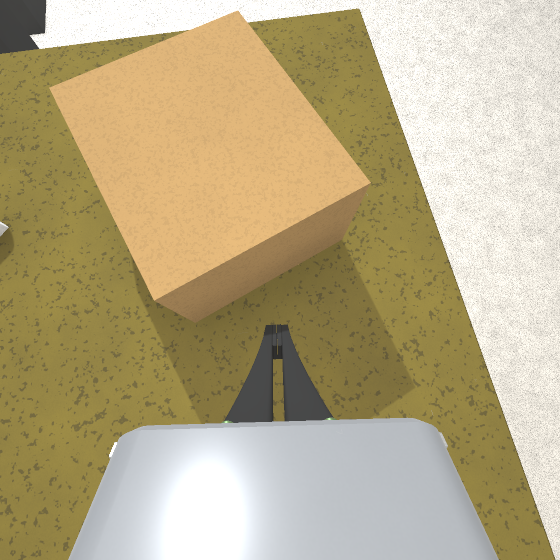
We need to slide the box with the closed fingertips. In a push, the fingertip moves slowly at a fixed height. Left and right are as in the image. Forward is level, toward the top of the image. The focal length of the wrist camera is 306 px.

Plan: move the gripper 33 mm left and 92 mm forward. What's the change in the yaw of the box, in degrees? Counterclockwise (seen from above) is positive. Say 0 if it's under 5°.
0

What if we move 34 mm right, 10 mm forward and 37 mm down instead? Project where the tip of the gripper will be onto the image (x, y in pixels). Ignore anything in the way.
[327, 322]
